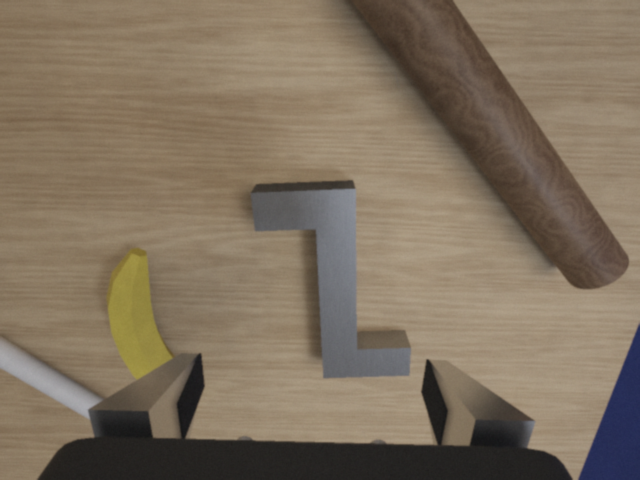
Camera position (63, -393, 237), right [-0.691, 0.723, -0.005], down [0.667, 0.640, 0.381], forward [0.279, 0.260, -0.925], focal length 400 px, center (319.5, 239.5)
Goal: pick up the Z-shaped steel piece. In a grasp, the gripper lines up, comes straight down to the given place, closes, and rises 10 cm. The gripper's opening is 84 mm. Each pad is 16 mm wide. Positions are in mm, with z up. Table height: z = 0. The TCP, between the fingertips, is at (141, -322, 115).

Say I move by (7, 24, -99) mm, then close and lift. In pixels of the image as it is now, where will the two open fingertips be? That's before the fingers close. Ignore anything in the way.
(269, 290) and (402, 294)

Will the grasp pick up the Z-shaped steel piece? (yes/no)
yes
